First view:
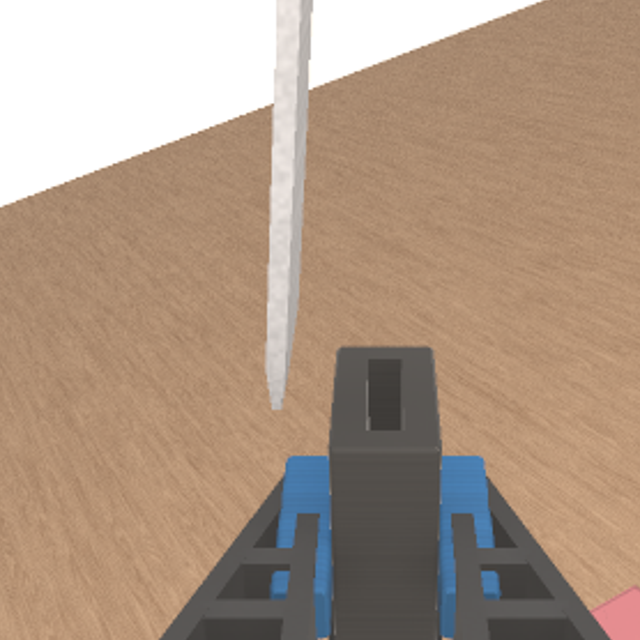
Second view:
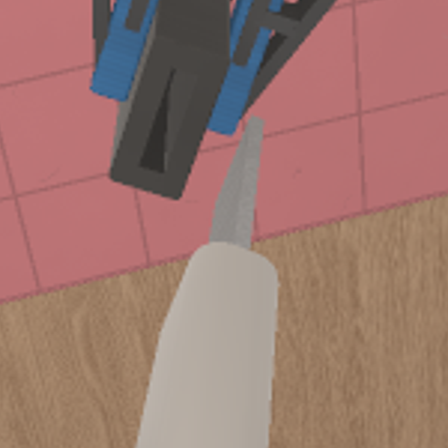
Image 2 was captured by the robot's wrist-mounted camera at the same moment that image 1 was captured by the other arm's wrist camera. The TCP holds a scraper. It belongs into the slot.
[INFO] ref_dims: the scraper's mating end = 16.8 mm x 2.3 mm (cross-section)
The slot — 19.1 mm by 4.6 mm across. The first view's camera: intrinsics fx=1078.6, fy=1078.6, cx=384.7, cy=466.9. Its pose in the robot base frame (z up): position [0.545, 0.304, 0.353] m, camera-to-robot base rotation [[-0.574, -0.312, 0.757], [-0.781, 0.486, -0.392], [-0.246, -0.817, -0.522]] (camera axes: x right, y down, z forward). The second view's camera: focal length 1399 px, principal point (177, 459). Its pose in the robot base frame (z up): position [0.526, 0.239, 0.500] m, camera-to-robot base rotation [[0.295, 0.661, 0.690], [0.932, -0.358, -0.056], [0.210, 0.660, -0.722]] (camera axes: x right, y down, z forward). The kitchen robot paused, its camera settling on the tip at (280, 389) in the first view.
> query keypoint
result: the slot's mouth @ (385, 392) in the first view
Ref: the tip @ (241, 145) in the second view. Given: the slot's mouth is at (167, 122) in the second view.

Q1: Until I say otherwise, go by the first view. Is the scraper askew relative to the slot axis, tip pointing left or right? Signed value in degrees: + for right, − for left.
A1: -5

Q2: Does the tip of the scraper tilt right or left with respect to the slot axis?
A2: left

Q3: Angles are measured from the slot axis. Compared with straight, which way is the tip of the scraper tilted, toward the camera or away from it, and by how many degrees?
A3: Away from the camera, 5°

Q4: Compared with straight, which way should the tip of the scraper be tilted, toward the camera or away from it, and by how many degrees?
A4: Toward the camera, 5°
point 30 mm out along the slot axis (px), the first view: (385, 159)
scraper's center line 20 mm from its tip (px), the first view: (286, 245)
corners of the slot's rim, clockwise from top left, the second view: (172, 67), (198, 76), (163, 174), (138, 166)
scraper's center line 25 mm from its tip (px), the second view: (233, 201)
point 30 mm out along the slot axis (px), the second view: (161, 205)
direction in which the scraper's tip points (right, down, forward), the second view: [0.09, -0.54, 0.84]
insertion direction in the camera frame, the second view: [0.03, -0.62, 0.78]
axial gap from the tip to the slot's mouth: 0.5 mm
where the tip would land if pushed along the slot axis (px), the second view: (241, 144)
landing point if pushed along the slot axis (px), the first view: (280, 393)

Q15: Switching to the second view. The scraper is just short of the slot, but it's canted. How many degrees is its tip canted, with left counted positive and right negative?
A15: -4°

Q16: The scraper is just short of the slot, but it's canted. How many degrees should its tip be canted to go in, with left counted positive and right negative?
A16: +4°
